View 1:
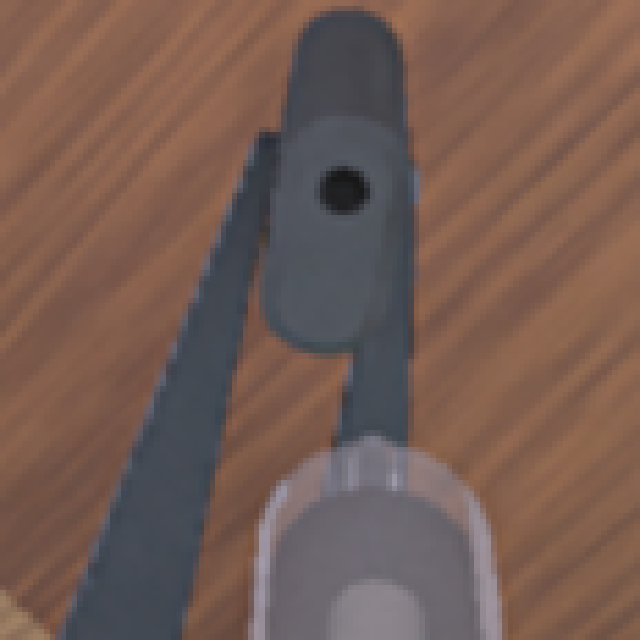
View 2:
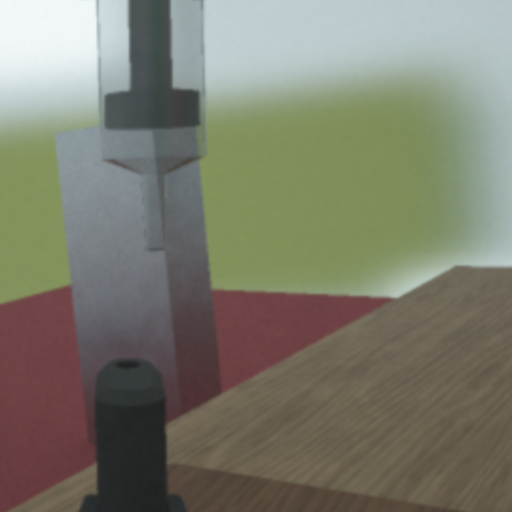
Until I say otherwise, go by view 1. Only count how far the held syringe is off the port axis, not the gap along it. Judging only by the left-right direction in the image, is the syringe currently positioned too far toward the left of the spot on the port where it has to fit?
No
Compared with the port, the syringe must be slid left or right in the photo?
Left
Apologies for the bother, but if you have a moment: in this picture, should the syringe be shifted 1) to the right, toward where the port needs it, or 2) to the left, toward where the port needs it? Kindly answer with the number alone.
2
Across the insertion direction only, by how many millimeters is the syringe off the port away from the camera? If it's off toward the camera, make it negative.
+16.1 mm
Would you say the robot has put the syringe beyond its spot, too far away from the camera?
Yes
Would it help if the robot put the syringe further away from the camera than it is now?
No
